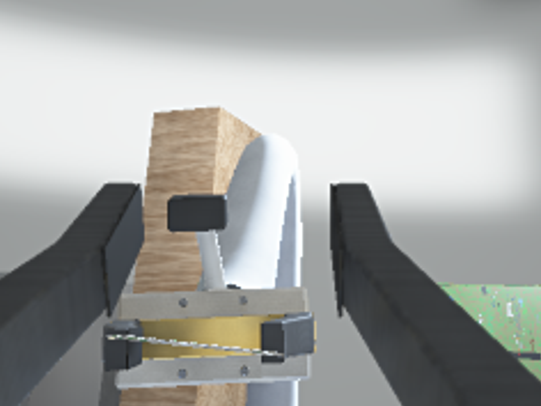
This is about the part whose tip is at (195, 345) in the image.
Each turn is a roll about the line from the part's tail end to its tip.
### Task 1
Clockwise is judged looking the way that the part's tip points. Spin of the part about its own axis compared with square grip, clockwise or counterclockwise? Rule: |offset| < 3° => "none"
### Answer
counterclockwise
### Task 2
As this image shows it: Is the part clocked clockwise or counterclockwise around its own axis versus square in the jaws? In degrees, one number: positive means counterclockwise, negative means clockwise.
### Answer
-8
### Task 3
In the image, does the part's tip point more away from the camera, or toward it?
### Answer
toward
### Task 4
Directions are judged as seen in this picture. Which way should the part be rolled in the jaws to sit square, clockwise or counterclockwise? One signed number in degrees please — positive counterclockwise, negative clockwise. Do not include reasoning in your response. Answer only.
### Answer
8
